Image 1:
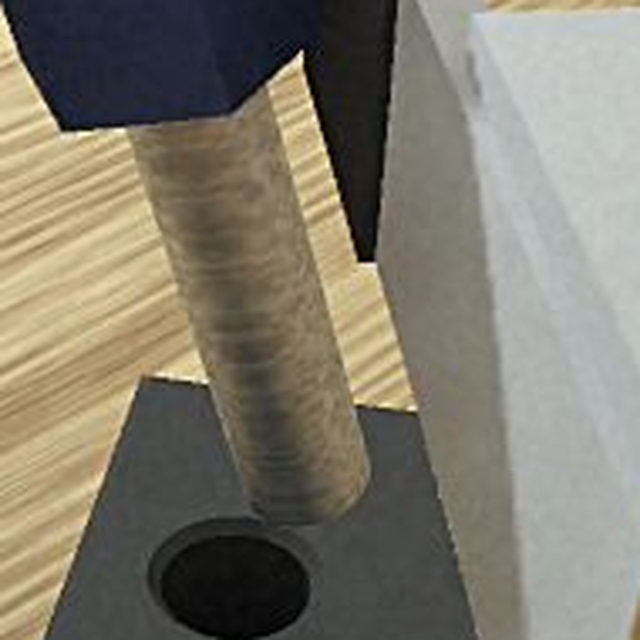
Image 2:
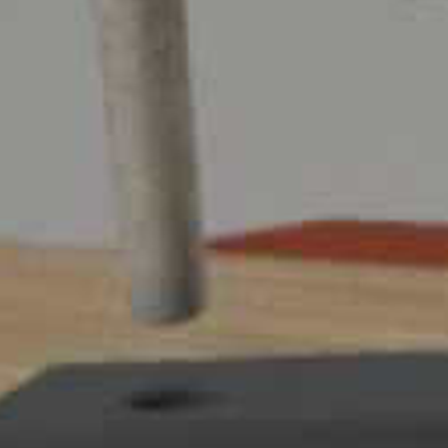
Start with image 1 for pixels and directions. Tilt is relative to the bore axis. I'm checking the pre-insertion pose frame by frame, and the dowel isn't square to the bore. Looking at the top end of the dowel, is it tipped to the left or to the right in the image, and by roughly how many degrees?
To the left, about 16°
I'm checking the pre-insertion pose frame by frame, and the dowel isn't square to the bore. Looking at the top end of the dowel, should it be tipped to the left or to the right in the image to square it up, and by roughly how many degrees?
To the right, about 16°
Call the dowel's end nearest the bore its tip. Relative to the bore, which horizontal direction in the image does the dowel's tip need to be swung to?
Left
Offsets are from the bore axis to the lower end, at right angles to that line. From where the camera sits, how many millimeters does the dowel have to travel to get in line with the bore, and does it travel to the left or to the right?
6 mm, to the left
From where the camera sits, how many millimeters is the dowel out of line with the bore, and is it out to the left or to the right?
6 mm, to the right
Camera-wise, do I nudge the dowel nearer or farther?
nearer
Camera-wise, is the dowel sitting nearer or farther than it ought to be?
farther
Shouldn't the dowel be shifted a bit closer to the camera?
Yes
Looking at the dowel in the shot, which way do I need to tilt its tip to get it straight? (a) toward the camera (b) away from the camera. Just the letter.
a
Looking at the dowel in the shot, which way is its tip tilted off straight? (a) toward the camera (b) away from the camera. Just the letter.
b
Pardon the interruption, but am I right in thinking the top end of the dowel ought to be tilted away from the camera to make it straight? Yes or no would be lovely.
Yes
